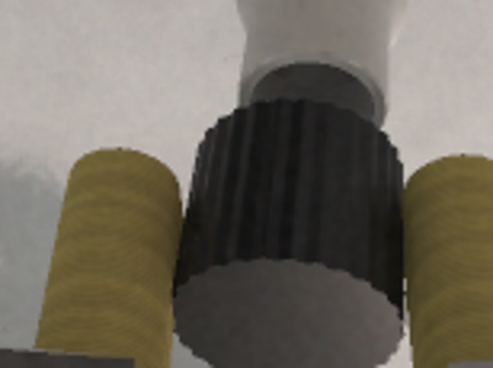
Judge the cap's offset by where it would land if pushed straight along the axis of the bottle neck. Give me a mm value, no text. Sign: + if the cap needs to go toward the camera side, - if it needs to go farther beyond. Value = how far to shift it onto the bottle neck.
5.7

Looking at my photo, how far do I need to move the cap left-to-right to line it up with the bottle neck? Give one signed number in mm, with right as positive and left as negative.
+0.8 mm

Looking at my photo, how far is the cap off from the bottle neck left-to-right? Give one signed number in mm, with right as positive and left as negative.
-0.8 mm

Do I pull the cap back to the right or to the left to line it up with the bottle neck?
right
